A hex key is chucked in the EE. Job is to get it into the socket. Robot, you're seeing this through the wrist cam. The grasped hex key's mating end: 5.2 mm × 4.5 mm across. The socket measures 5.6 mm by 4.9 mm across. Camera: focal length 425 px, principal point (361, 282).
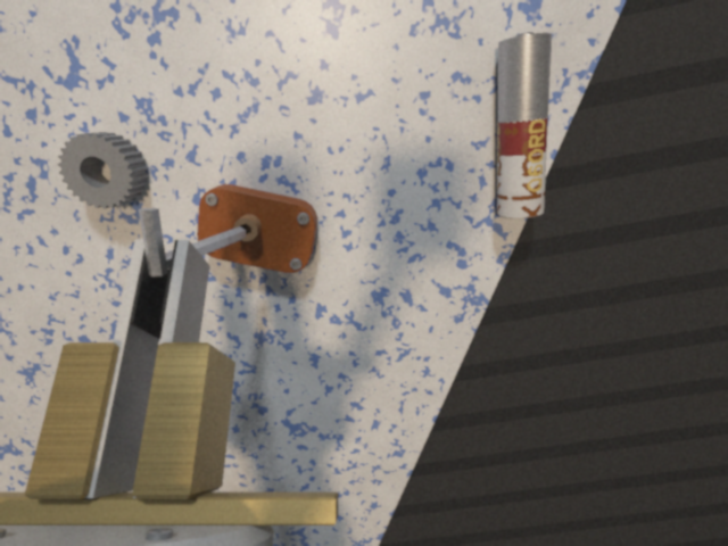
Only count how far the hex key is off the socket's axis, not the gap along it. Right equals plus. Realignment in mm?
-0.8 mm

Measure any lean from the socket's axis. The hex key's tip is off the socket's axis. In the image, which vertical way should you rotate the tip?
Up

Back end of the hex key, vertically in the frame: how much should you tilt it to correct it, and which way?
3°, down

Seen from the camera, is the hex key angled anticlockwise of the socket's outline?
Yes

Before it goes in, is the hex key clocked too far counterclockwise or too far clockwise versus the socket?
counterclockwise

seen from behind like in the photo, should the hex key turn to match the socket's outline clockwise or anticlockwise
clockwise

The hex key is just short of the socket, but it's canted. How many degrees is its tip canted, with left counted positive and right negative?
-14°

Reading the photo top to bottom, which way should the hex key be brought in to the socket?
Toward the bottom

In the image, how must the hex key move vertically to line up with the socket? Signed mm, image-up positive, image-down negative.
-1.0 mm
